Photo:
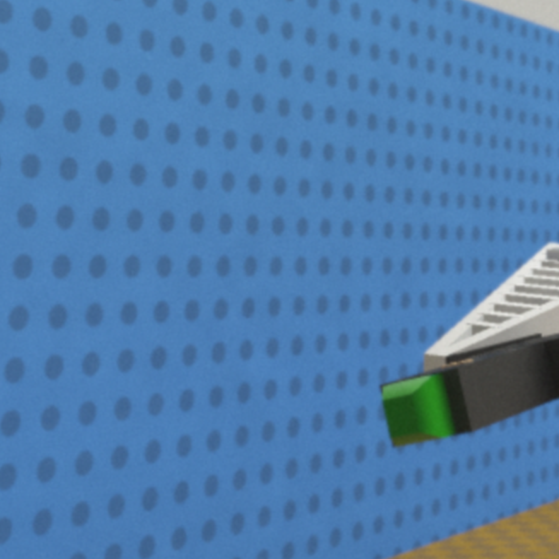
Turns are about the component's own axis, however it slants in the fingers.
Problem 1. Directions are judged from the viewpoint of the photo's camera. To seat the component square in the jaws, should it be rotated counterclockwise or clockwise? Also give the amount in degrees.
17° clockwise
